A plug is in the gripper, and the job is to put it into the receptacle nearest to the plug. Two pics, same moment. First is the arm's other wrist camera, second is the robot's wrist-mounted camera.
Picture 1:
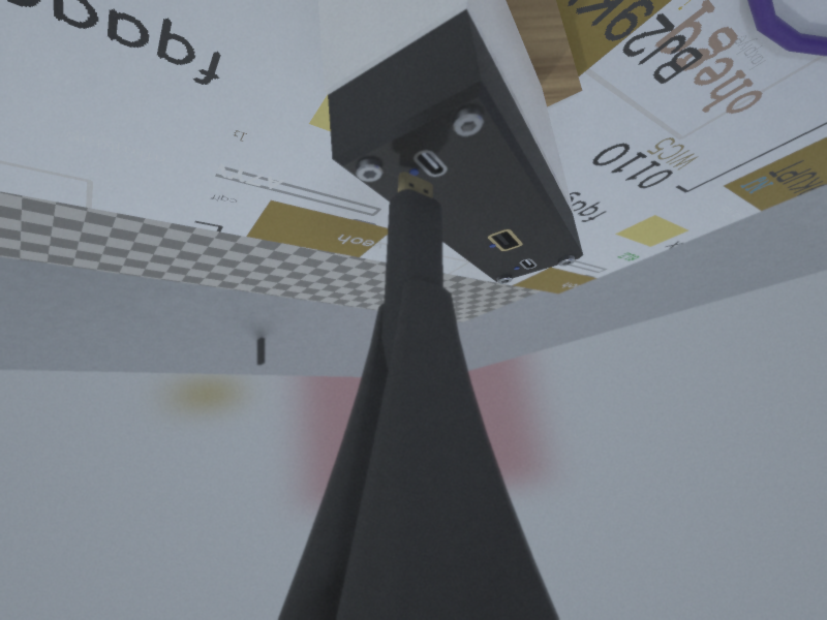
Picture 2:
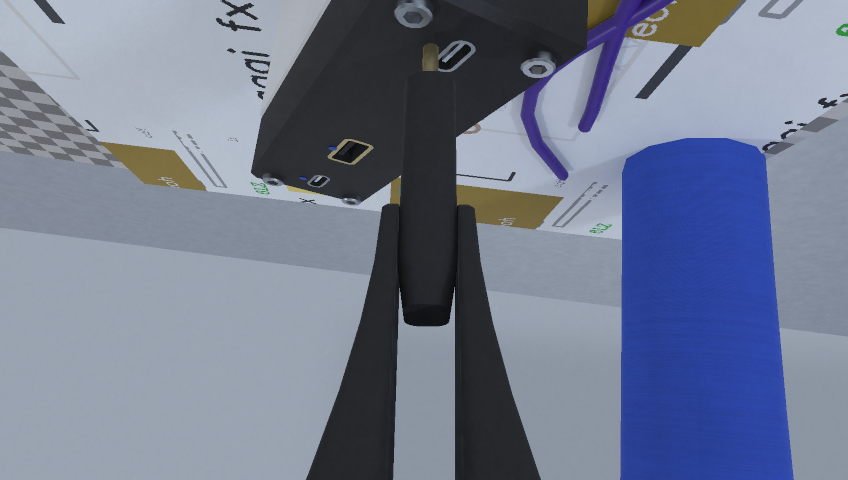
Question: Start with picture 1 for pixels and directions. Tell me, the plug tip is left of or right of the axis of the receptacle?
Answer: left

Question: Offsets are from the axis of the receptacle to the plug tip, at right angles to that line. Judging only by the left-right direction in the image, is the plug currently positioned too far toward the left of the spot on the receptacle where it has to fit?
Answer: Yes

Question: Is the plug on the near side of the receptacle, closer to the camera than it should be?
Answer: No

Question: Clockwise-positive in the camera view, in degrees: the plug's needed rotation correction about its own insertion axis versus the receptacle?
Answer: 28°

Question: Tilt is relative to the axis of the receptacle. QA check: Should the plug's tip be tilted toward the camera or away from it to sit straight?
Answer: The tip should be tilted 11° toward the camera.

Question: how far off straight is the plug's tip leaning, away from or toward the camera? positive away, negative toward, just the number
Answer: +11°

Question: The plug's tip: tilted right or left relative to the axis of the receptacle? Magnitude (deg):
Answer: right, 6 degrees

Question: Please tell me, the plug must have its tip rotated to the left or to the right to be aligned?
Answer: To the left.

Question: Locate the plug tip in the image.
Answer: [415, 180]

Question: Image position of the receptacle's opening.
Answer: [430, 163]

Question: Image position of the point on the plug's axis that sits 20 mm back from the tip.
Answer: [414, 255]

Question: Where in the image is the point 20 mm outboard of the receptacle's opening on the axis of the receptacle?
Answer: [443, 246]

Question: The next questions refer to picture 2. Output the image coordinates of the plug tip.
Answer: [430, 60]

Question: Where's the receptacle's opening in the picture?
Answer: [453, 56]

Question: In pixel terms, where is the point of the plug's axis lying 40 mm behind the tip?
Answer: [427, 285]

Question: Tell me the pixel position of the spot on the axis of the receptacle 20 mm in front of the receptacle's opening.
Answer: [442, 166]

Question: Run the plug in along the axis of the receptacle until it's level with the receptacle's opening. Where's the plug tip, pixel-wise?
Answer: [431, 48]

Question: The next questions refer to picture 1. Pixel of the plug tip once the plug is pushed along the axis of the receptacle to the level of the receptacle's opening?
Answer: [414, 171]
